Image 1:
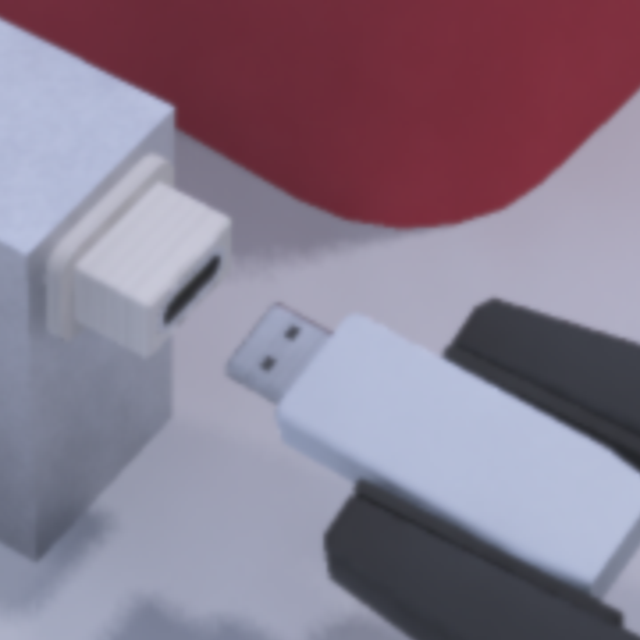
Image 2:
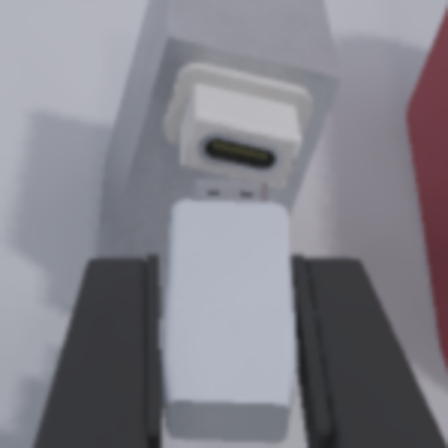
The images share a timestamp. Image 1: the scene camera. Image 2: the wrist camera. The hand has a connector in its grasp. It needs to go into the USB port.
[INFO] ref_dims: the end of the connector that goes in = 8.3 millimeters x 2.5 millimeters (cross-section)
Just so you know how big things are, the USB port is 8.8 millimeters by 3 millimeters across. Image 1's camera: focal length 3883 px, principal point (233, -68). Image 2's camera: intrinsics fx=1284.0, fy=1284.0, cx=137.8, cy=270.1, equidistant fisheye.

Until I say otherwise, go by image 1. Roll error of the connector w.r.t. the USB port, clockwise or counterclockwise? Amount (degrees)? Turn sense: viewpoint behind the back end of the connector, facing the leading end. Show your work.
Across its leading end, its midline runs from (224, 373) to (278, 304)
Matched to the USB port, that would run from (223, 366) to (279, 310)
So it's rolled about 14° counterclockwise
Answer: 14° counterclockwise
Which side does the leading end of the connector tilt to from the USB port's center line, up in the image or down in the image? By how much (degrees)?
1° up
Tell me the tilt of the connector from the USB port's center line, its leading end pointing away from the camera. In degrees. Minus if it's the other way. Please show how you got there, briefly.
If it were straight, the connector would be seen about 69° from end-on
It's seen about 67° from end-on
Its back end leans 69 - 67 = 2° closer to the camera, so its leading end points farther from the camera
Answer: 2
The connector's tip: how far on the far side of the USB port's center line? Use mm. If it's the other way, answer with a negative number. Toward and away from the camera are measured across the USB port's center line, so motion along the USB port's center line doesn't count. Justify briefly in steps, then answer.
Image 1: leading end at (251, 338), USB port at (191, 289)
Image 2: leading end at (229, 187), USB port at (240, 154)
Let g be the gap along the axis, d the offset away from image 1's camera, and s the offset downward in image 1
s ≈ 1.3 mm
In image 1 it looks 6.6 mm out along the axis: 0.92 g + 0.38 d = 6.6
In image 2 it looks 3.6 mm out along the axis: 0.53 g + 0.81 d + 0.25 s = 3.6
Solving: g = 7.5 mm, d = -0.9 mm
Answer: -0.9
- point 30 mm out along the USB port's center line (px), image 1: (478, 441)
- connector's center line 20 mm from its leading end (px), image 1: (440, 444)
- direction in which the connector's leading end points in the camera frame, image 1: [-0.80, -0.40, 0.44]
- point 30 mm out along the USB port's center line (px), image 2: (251, 315)
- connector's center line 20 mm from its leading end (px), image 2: (228, 294)
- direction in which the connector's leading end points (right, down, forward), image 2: [0.06, -0.59, 0.81]
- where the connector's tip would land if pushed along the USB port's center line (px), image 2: (227, 151)
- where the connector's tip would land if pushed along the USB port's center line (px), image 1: (181, 301)
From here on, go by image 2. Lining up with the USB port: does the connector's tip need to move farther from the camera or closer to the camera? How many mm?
0.4 mm farther
